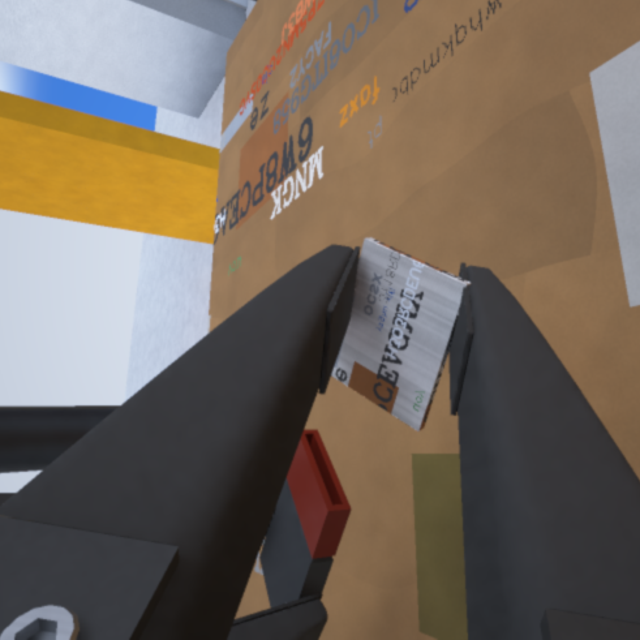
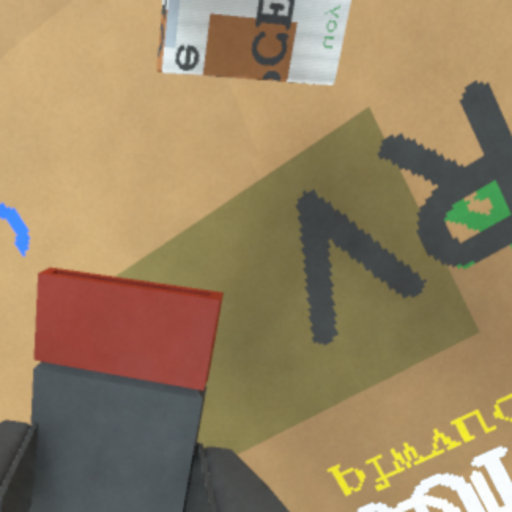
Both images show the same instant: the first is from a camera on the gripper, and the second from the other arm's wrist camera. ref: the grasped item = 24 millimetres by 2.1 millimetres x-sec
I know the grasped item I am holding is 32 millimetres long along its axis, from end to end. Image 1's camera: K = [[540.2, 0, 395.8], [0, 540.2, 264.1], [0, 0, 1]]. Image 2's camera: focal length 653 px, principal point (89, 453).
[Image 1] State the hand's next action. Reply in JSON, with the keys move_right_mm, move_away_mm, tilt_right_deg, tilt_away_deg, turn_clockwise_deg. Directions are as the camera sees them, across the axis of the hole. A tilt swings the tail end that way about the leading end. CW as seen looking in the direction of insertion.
{"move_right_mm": -6.5, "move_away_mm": 10.3, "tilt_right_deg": 2, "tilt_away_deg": 0, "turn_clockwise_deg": 31}
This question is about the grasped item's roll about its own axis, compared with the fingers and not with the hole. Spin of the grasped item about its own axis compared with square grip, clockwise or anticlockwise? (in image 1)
clockwise
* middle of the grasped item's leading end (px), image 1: (374, 400)
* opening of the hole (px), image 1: (322, 466)
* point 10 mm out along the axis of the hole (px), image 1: (333, 432)
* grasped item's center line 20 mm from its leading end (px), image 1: (399, 314)
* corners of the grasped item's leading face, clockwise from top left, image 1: (328, 375), (335, 372), (423, 428), (418, 432)
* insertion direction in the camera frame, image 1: [-0.30, 0.91, 0.29]
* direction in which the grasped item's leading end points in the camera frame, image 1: [-0.26, 0.92, 0.28]
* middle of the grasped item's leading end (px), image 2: (247, 78)
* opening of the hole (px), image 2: (130, 282)
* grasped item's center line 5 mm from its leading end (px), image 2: (254, 32)
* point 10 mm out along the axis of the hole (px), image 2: (138, 212)
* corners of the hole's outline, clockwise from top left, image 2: (51, 273), (56, 270), (211, 293), (209, 296)
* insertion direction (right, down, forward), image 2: [-0.08, 0.89, 0.45]
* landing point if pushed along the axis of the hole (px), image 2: (211, 294)
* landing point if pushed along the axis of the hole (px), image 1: (339, 504)
